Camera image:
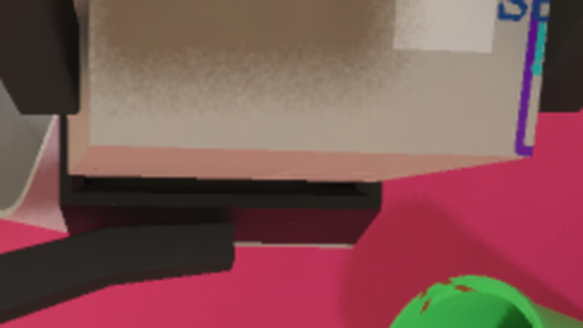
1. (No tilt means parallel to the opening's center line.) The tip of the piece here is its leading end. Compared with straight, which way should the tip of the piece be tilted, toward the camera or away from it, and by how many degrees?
Toward the camera, 13.6°
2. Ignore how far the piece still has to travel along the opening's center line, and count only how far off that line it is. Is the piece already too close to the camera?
Yes
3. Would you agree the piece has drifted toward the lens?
Yes
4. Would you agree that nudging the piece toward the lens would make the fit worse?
Yes
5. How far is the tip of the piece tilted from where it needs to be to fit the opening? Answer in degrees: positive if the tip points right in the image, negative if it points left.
-10.0°
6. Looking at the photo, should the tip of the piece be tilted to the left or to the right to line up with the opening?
To the right.
